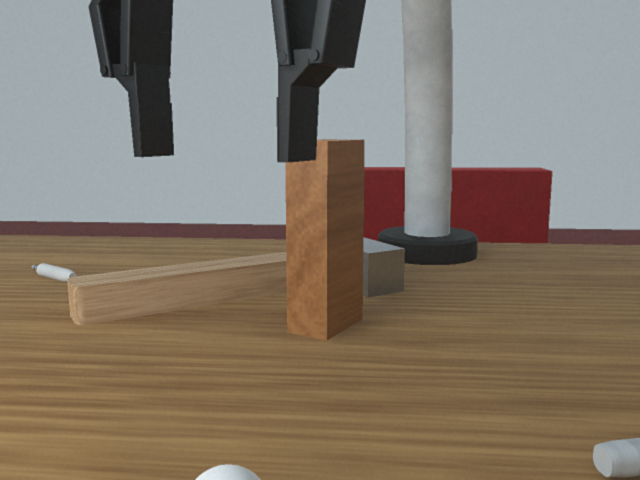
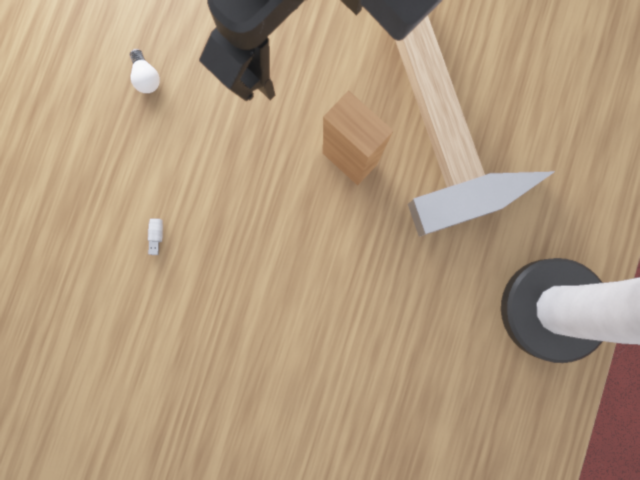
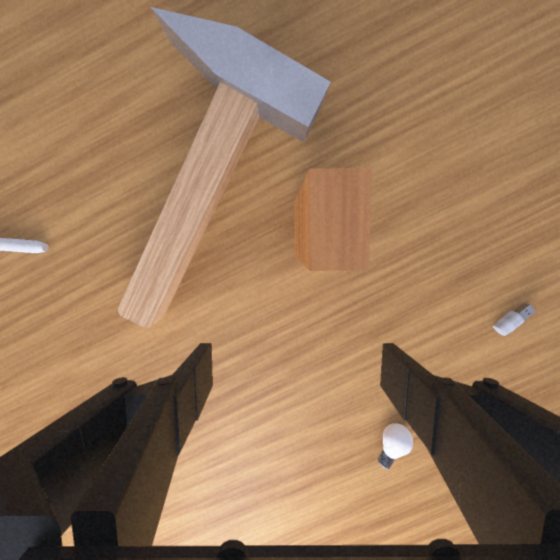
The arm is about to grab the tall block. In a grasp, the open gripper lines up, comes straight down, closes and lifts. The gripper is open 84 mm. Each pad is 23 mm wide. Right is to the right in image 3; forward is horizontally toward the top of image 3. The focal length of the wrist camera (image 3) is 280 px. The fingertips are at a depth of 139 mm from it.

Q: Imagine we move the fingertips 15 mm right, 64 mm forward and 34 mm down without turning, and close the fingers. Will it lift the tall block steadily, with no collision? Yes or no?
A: Yes

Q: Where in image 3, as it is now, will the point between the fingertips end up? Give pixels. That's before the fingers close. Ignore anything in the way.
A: (319, 235)

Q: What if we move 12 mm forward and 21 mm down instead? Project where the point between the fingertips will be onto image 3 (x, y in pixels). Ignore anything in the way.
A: (294, 327)

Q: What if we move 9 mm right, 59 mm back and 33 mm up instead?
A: (322, 536)

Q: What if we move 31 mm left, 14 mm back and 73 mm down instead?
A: (249, 339)

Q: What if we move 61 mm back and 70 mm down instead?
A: (290, 397)
